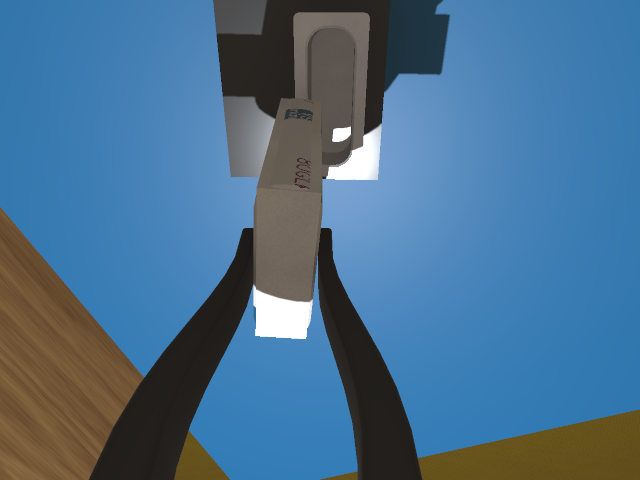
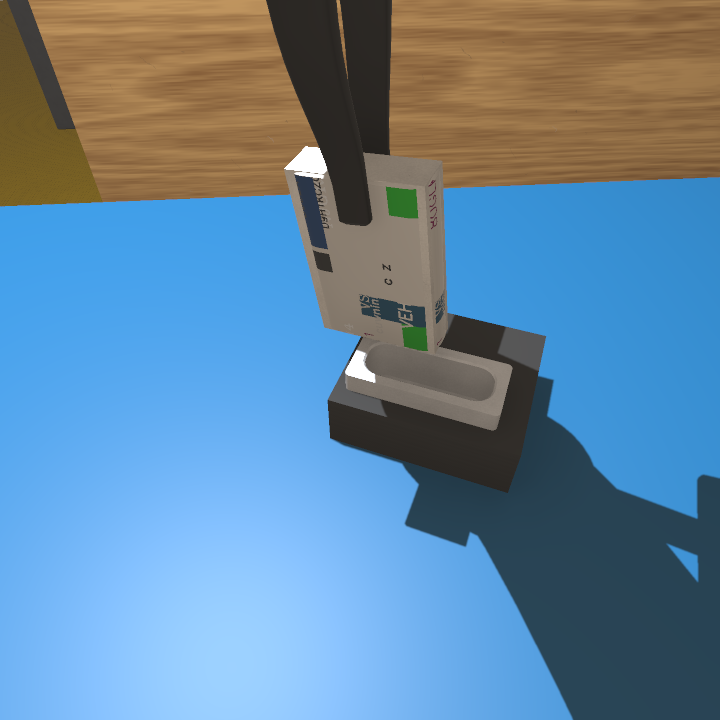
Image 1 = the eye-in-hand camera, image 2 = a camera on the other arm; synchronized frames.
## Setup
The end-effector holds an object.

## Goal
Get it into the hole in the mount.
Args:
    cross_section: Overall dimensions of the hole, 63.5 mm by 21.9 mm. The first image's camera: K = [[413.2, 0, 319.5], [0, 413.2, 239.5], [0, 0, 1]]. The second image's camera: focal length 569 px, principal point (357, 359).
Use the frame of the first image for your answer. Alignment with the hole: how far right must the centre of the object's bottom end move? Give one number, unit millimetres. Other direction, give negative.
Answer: 16.3
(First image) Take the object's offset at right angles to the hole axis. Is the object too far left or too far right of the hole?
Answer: left
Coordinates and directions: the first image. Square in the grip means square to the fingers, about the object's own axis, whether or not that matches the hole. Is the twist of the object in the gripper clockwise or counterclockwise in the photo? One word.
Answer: clockwise
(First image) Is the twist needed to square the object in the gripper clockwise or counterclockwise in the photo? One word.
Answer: counterclockwise
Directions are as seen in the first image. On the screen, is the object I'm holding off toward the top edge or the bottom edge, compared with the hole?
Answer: bottom
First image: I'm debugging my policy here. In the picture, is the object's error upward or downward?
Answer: Downward
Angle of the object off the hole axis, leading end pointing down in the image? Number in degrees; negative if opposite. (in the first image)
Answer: -7
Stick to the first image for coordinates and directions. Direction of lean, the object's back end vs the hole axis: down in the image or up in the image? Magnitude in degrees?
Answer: down, 7°
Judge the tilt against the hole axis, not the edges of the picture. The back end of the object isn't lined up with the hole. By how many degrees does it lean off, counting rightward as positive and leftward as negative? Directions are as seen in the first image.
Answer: +3°
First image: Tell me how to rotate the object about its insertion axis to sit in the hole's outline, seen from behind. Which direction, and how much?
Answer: Counterclockwise, 5 degrees
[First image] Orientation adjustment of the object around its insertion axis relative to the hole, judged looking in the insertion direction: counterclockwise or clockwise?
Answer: counterclockwise
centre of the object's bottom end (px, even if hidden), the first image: (297, 159)
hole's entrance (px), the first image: (330, 101)
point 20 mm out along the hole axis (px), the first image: (328, 109)
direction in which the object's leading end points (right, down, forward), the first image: [0.00, -0.57, 0.82]
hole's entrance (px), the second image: (429, 369)
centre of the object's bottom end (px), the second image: (385, 328)
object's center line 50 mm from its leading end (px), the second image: (374, 248)
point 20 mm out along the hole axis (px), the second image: (432, 340)
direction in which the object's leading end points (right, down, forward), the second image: [0.14, 0.67, 0.73]
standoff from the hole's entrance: 4.3 mm
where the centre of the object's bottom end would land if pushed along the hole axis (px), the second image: (385, 334)
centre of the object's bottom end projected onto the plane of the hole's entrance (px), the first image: (298, 157)
